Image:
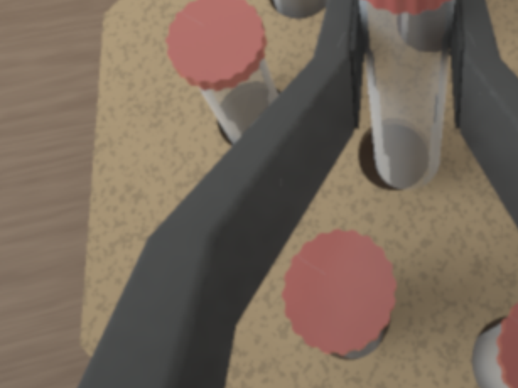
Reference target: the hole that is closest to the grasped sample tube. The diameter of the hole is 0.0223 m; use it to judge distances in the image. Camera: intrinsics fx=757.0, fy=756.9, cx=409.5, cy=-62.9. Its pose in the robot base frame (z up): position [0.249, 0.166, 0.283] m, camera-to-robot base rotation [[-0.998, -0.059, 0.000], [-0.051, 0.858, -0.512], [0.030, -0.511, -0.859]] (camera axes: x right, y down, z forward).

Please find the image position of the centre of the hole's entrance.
(393, 153)

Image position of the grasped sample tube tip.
(407, 159)

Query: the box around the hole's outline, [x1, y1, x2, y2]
[357, 118, 430, 190]

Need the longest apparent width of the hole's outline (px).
73

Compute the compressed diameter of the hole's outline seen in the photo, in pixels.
72

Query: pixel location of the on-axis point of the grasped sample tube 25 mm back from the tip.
(407, 126)

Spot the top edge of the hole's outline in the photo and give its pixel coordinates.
(394, 117)

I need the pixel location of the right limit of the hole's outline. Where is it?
(430, 153)

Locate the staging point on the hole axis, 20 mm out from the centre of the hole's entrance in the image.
(394, 134)

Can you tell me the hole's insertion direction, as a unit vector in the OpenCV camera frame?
[-0.03, 0.51, 0.86]

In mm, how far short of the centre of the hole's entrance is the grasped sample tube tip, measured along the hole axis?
Hard to tell from nearly end-on: roughly 0 to 23 mm. A side view would settle it.

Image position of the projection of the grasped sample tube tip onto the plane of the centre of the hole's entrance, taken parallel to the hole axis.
(407, 165)

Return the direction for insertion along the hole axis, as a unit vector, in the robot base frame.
[0.00, 0.00, -1.00]

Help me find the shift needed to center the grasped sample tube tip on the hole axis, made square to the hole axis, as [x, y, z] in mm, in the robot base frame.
[4.2, -3.4, 0.0]

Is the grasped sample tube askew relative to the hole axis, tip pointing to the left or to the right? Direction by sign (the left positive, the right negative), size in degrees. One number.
-2

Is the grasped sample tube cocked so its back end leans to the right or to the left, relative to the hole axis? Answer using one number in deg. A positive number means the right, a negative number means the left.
-2

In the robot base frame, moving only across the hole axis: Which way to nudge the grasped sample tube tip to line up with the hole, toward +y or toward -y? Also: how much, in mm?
3 mm -y

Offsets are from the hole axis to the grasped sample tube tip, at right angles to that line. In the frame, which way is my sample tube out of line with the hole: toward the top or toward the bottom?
bottom

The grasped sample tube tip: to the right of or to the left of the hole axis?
right

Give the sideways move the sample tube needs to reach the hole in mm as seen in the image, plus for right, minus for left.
-4 mm

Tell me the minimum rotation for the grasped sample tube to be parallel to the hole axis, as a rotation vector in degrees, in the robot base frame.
[-5, -2, 0]

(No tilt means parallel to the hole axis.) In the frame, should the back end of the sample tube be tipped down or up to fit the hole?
down

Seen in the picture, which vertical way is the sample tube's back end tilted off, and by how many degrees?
Up, 5°
